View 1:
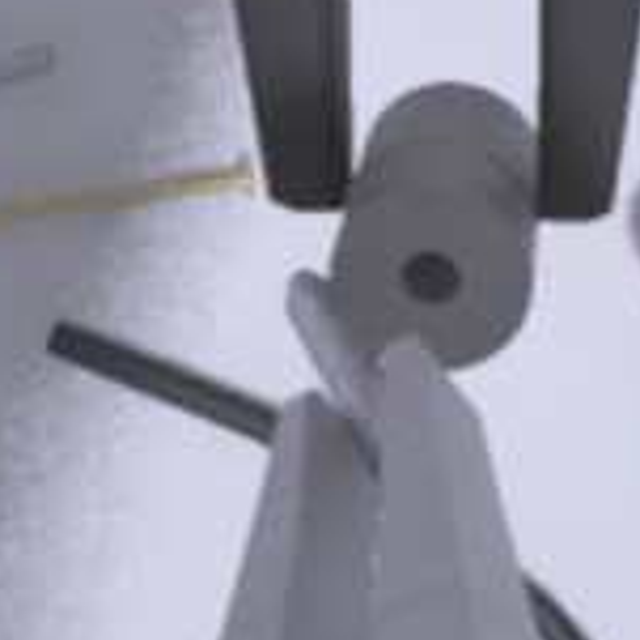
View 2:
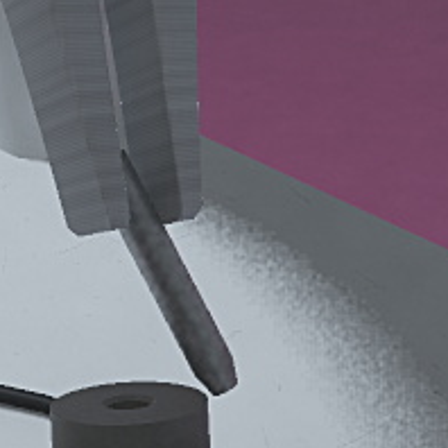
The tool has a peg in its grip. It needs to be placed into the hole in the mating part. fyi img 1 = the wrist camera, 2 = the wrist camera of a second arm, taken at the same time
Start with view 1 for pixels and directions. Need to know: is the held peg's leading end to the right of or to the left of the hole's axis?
Left
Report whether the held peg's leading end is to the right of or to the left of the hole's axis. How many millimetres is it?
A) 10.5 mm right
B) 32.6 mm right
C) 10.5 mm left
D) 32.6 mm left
C
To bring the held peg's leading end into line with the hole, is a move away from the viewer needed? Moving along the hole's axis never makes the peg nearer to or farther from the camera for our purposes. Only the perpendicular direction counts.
No
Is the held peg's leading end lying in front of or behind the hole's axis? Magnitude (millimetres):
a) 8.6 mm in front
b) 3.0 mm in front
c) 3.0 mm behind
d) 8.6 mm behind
c
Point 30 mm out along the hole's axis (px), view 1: (390, 482)
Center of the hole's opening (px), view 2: (128, 401)
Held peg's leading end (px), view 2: (225, 389)
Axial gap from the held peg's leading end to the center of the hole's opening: 0.8 mm
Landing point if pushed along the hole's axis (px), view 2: (225, 396)
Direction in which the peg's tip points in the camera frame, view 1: [-0.32, -0.35, 0.88]
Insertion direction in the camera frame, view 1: [0.10, -0.34, 0.94]
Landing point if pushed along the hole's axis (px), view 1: (304, 280)
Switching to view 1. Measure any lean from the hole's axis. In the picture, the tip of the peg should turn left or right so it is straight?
right
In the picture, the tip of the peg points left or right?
left
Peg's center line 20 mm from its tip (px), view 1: (372, 411)
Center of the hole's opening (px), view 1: (430, 281)
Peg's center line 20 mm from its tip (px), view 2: (142, 231)
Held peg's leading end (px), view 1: (303, 284)
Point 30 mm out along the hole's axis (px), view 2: (113, 134)
